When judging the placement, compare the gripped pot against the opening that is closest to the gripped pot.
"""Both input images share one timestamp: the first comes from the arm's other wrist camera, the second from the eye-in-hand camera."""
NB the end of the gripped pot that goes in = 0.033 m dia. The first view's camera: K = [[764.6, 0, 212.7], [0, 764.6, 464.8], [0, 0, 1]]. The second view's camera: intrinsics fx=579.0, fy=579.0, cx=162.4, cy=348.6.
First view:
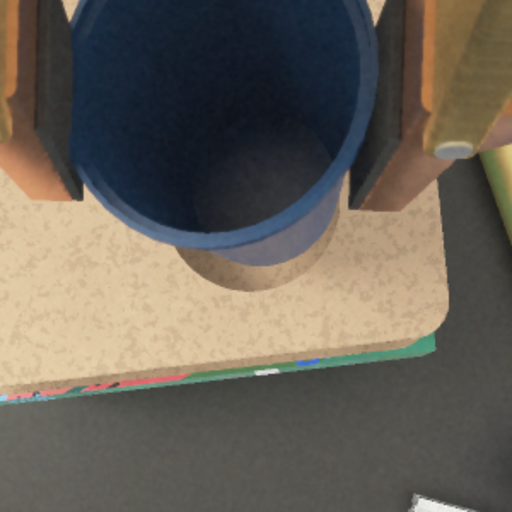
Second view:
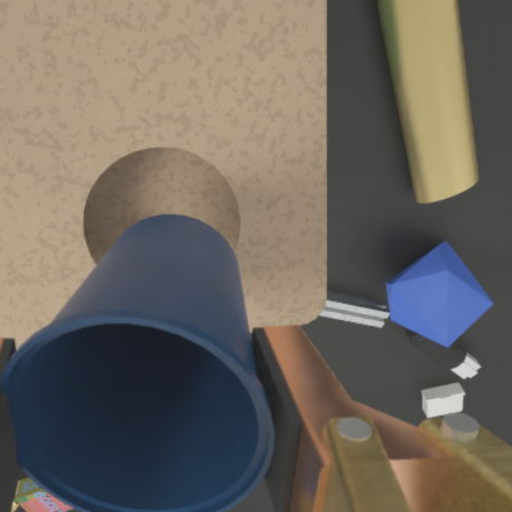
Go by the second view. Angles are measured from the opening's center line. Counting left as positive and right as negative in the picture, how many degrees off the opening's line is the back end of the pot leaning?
8°
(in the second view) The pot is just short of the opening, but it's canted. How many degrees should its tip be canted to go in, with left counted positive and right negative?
+8°
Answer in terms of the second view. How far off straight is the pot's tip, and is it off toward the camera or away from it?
2°, toward the camera
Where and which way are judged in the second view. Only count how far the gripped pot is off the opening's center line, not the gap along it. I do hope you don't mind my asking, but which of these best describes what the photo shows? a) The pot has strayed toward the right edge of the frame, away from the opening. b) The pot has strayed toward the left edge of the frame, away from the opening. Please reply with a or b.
a
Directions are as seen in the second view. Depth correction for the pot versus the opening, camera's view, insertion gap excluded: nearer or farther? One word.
nearer
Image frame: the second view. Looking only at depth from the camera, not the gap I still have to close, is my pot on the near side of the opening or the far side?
It's on the far side.
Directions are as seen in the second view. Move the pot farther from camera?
No
